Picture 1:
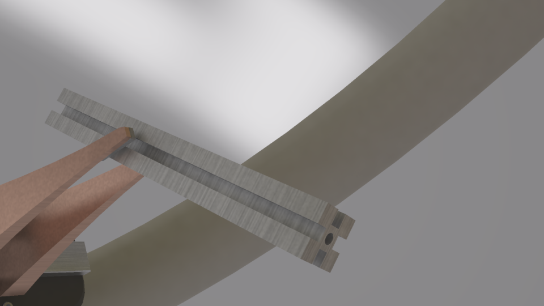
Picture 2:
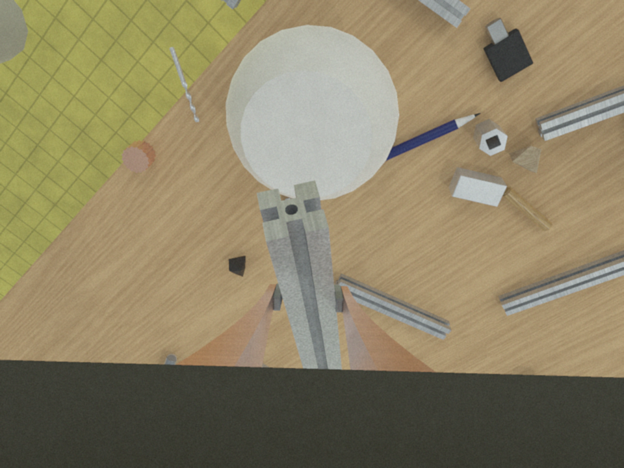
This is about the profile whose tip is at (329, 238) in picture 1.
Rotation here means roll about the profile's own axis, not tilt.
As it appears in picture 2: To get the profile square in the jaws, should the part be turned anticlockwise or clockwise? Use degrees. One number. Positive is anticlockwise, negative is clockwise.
-13

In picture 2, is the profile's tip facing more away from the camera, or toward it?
Away
